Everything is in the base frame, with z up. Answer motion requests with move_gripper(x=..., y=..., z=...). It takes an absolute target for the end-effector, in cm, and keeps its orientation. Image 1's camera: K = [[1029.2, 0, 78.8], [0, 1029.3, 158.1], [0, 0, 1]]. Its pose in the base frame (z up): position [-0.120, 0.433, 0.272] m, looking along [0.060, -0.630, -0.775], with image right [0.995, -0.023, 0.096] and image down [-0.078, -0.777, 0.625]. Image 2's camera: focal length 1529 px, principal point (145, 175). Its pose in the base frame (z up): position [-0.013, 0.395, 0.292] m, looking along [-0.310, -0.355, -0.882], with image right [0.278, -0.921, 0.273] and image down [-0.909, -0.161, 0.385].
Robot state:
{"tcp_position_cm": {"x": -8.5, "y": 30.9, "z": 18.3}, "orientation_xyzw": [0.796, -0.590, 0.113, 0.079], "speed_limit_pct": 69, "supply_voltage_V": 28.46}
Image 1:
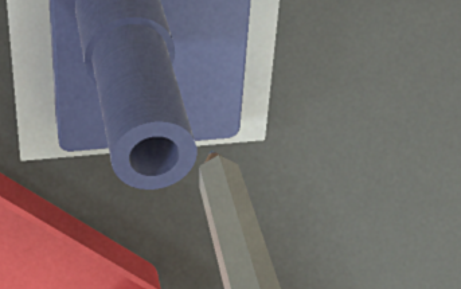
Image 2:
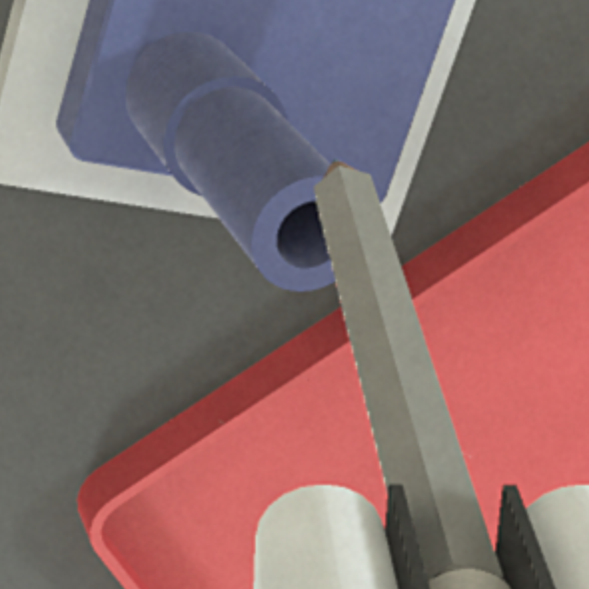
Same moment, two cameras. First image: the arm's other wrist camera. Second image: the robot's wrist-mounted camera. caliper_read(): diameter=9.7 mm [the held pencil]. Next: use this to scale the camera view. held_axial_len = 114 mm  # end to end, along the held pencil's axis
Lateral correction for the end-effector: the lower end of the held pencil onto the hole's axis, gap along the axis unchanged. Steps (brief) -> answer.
Now at {"x": -8.5, "y": 30.9, "z": 18.3}
Move by {"x": -1.3, "y": -0.1, "z": 0.0}
x: -8.5 - 1.3 = -9.8
y: 30.9 - 0.1 = 30.8
z: 18.3 + 0.0 = 18.3
Answer: move_gripper(x=-9.8, y=30.8, z=18.3)
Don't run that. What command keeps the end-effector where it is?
move_gripper(x=-8.5, y=30.9, z=18.3)
